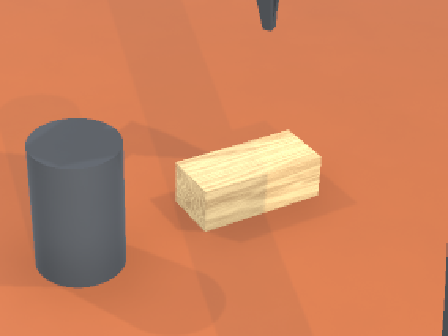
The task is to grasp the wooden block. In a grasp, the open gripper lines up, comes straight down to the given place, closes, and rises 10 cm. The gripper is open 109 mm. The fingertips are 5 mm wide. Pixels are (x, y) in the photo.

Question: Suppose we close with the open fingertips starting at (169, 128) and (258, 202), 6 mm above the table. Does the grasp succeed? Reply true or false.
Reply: false
